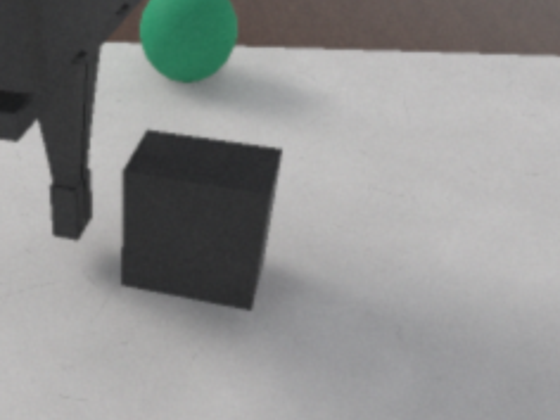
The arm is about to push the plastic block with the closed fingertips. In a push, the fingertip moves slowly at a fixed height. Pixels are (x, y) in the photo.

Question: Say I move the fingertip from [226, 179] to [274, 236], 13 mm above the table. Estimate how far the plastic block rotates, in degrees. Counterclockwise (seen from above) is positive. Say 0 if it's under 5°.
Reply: -27
